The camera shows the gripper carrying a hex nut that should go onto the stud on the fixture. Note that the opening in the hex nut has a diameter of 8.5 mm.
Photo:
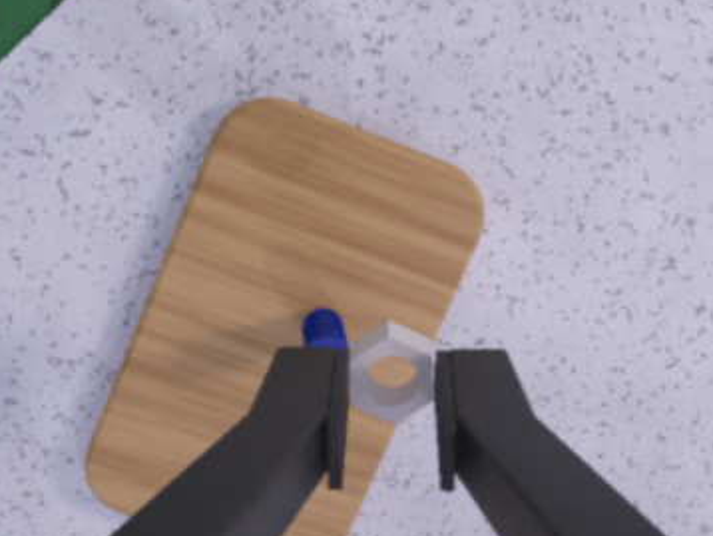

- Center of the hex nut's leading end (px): (392, 362)
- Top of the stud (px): (327, 356)
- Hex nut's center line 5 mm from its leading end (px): (391, 376)
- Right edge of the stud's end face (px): (349, 351)
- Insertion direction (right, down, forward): [-0.12, -0.21, 0.97]
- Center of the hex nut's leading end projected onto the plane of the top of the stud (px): (380, 322)
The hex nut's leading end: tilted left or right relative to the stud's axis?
Right
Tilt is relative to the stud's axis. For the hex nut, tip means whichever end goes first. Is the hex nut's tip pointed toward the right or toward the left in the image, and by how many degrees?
Toward the right, 8°
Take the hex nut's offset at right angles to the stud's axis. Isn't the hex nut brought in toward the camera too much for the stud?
Yes
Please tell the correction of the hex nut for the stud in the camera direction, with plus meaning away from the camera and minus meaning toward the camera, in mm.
+3.8 mm
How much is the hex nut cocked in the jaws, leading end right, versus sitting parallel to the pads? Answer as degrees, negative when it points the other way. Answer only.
0
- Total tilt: 8 degrees
